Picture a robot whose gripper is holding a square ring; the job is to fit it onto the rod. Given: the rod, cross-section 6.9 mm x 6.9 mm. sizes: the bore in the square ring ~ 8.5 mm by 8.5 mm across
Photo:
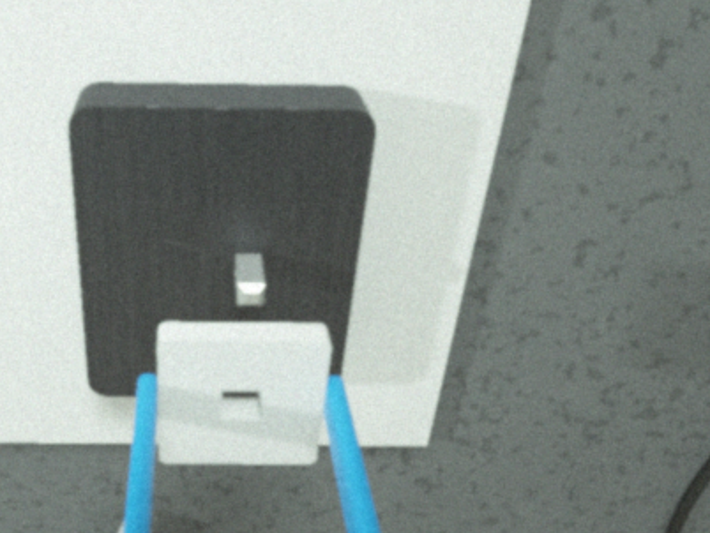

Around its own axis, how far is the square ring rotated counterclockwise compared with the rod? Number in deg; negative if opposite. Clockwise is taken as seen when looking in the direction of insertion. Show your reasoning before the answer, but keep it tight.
Across its leading end, its midline runs from (159, 385) to (319, 386)
Matched to the rod, that would run from (159, 385) to (319, 386)
So it's rolled about 0°
Final answer: 0

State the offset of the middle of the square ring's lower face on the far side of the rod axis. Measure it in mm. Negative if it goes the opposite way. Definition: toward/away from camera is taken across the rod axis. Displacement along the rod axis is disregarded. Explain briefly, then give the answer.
Leading end at (239, 385), rod at (251, 297)
Gap along the axis ≈ 35.2 mm
Pushed straight on, it lands at (232, 293)
Its miss has a component of 5.8 px towards the camera
Scale that way ≈ 3.12 px/mm
Offset = 5.8 / 3.12 = 1.9 mm
Final answer: -1.9

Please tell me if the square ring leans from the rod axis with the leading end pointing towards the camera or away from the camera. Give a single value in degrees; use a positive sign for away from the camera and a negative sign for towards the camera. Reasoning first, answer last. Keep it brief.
If it were straight, the square ring would be seen about 42° from end-on
It's seen about 42° from end-on
Its rear end leans 42 - 42 = 0°
Final answer: 0

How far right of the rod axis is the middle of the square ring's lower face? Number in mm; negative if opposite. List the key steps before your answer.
Leading end at (239, 385), rod at (251, 297)
Gap along the axis ≈ 35.2 mm
Pushed straight on, it lands at (232, 293)
Its miss has a component of 18.0 px left
Scale that way ≈ 3.83 px/mm
Offset = 18.0 / 3.83 = 4.7 mm
Final answer: -4.7

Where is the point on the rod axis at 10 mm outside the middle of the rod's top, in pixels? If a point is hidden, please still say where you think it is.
(253, 321)

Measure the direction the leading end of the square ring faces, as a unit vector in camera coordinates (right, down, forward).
[-0.01, -0.51, 0.86]

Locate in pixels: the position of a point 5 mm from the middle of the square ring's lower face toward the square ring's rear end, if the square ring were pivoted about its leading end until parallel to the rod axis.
(240, 401)
